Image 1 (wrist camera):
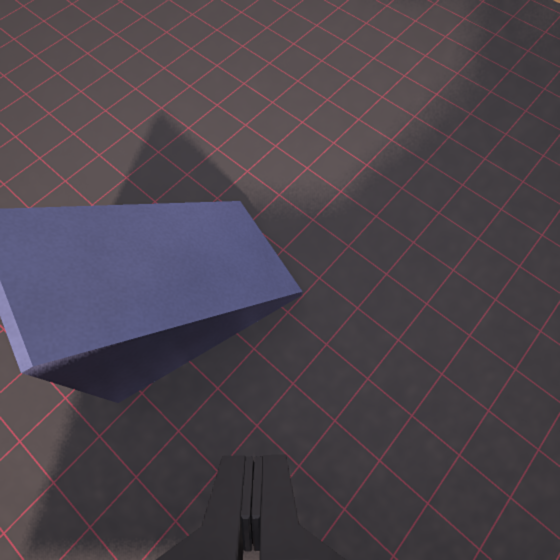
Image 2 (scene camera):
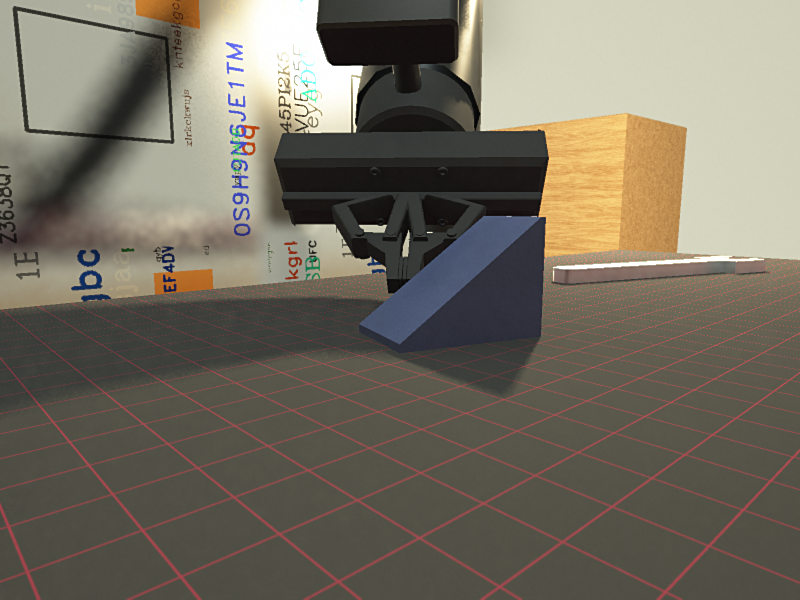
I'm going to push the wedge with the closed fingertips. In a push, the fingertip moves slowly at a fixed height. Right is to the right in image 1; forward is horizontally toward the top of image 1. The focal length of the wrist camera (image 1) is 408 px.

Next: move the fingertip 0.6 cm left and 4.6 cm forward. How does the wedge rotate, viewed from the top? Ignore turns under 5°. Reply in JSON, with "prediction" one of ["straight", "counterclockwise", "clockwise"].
{"prediction": "counterclockwise"}
